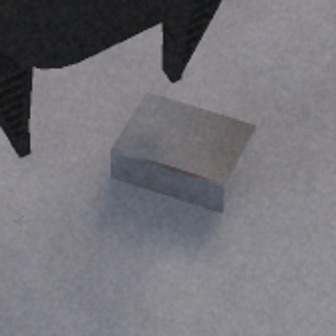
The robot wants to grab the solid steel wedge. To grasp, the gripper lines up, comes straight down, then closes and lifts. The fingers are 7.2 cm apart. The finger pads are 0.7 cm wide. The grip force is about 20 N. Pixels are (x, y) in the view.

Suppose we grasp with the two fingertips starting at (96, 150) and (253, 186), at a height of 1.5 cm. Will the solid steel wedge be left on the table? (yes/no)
no
